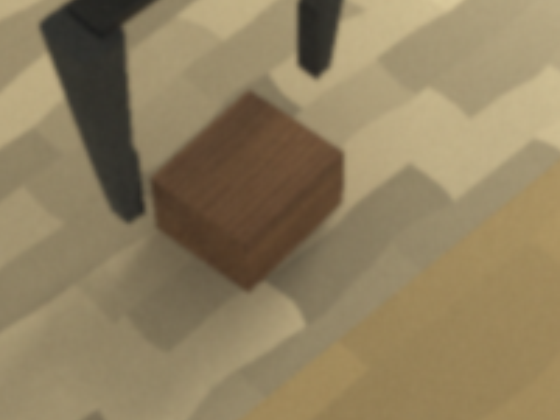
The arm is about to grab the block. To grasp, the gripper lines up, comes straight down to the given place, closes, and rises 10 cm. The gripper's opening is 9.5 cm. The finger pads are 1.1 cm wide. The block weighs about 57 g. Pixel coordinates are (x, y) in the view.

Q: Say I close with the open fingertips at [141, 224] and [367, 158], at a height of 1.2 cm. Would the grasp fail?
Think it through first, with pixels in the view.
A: Way in: clear.
The fingers overlap it by 2.1 cm from their tips.
Width at the pads: 7.0 cm
Once gripped, the pads press on it about 25° from head-on.
Weight: about 57 g
Center of mass: [248, 190], 0.2 cm horizontally from the middle of where it's gripped
The pads can hold that.
Answer: No
